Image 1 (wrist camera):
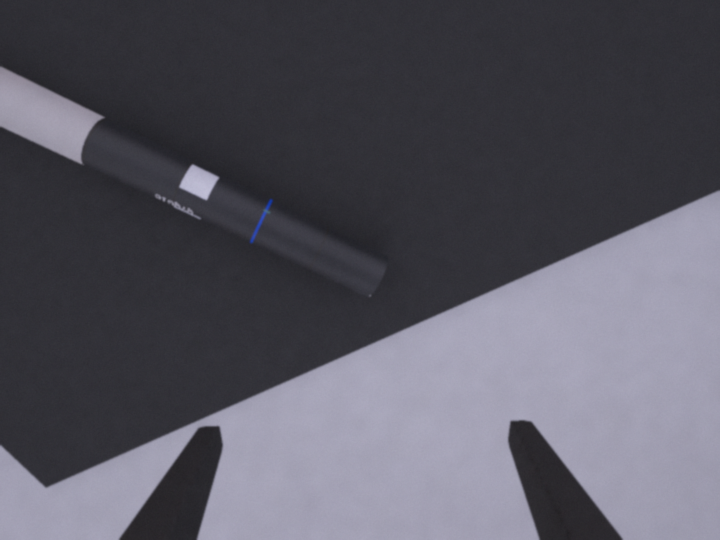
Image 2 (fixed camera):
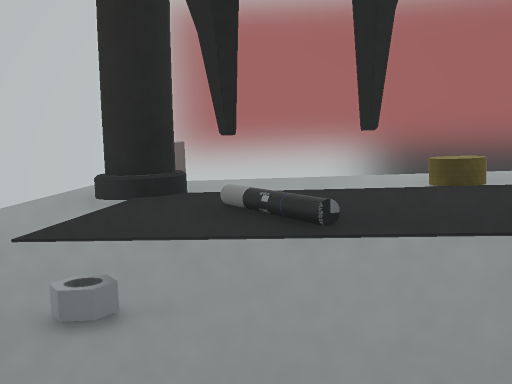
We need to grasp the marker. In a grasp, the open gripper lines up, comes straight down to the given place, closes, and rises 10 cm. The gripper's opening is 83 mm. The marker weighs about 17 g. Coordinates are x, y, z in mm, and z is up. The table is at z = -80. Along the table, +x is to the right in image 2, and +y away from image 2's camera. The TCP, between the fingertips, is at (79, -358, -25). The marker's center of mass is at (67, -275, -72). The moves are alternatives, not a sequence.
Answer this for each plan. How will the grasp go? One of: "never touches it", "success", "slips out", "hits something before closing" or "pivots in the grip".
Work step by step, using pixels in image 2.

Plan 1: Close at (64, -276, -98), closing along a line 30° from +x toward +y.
Open fingertips: (214, 247) and (317, 232)
Their height above the table: -18 mm
Way in: a finger hits the table at (215, 221).
Answer: hits something before closing

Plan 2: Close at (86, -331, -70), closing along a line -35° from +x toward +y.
Open fingertips: (248, 205) and (370, 211)
Their height above the table: 10 mm
Way in: clear.
The fingers overlap it by 6 mm from their tips.
They meet a corner or a slope.
That's too steep for friction to hold.
Answer: slips out
